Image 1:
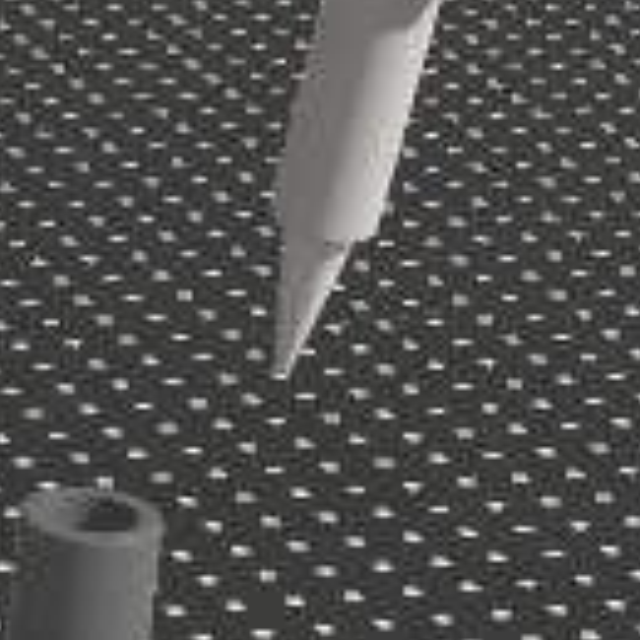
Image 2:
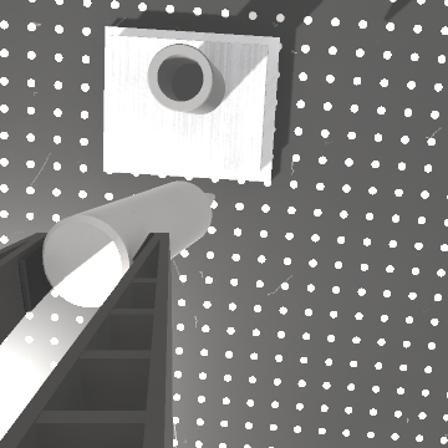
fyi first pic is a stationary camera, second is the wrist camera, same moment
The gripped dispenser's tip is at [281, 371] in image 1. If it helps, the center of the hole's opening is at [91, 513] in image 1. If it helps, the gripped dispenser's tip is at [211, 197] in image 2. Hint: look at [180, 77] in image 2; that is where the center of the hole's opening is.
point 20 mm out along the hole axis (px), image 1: [105, 388]
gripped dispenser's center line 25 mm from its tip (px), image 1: [319, 228]
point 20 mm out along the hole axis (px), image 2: [168, 71]
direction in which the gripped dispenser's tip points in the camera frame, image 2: [0.19, -0.18, 0.97]
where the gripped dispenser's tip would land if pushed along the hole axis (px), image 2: [216, 191]
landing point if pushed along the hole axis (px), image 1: [269, 463]
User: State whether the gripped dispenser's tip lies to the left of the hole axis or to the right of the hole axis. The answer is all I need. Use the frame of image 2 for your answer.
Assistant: right
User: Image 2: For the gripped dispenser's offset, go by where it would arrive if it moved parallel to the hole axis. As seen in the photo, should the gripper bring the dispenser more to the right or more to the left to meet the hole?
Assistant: It should bring it more to the left.
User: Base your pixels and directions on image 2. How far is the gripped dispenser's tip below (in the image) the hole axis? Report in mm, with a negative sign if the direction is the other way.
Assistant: 37
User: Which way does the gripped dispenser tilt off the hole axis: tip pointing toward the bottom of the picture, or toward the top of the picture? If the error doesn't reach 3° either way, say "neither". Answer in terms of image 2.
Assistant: neither
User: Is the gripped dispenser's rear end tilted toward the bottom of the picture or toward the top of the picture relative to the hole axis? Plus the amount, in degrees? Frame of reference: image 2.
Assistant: 1° down
